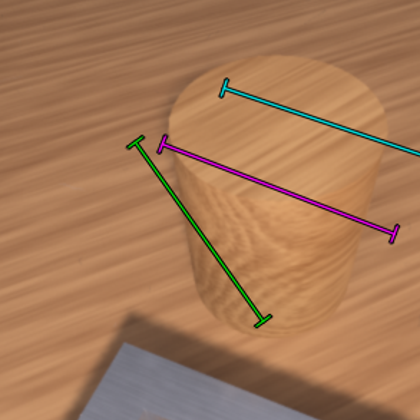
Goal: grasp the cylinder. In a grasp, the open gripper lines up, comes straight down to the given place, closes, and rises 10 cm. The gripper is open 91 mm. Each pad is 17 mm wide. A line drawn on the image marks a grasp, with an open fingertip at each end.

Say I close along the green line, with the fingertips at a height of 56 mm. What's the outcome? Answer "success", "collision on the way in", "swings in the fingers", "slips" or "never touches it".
slips
